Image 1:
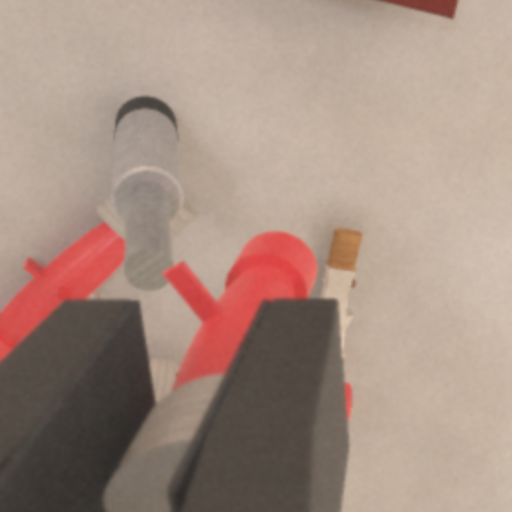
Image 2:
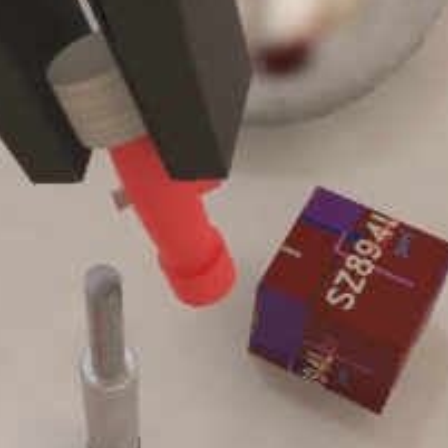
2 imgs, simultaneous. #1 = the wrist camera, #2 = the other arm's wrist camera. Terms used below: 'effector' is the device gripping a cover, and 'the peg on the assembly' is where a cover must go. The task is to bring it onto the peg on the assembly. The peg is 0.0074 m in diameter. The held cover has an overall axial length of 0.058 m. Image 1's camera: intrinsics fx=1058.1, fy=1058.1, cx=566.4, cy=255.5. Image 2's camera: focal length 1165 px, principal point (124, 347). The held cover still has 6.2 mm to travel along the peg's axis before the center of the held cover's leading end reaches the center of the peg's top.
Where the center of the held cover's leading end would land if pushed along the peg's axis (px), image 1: (274, 251)

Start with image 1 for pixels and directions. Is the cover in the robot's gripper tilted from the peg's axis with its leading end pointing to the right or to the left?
Right
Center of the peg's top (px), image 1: (149, 270)
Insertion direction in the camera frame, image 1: [-0.35, -0.38, 0.86]
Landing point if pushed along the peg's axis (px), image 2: (203, 296)
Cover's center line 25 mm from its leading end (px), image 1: (241, 340)
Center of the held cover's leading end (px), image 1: (278, 265)
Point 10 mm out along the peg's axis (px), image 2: (100, 252)
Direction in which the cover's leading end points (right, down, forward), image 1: [-0.04, -0.40, 0.91]
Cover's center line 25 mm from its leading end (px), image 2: (164, 195)
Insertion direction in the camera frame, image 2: [0.02, 0.48, 0.88]
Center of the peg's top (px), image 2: (102, 280)
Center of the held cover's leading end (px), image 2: (204, 279)
